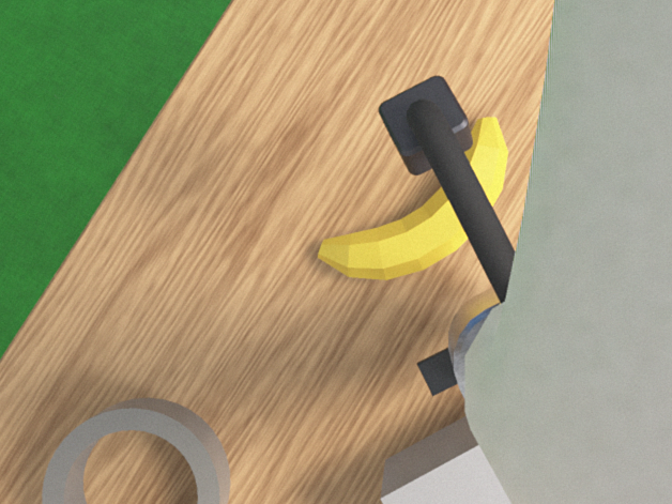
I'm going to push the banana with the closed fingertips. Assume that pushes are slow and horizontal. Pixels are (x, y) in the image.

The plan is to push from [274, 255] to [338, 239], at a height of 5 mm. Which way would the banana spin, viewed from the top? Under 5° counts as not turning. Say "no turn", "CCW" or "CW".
no turn
